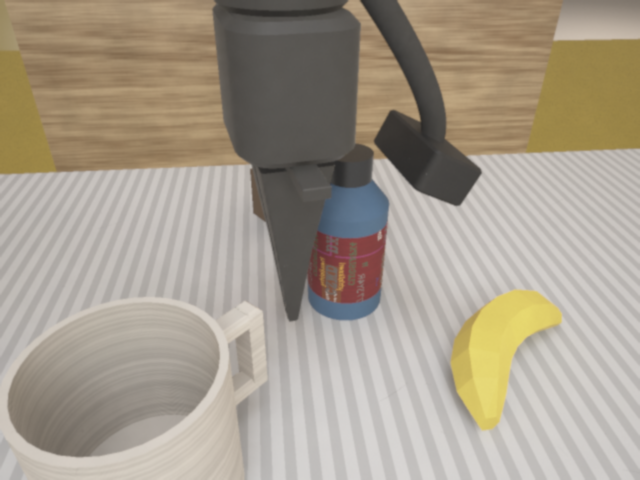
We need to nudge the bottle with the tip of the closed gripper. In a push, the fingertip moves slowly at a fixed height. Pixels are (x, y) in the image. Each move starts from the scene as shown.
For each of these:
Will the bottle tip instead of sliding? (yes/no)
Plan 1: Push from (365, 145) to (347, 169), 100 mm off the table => yes
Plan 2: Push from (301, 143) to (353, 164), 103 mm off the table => yes
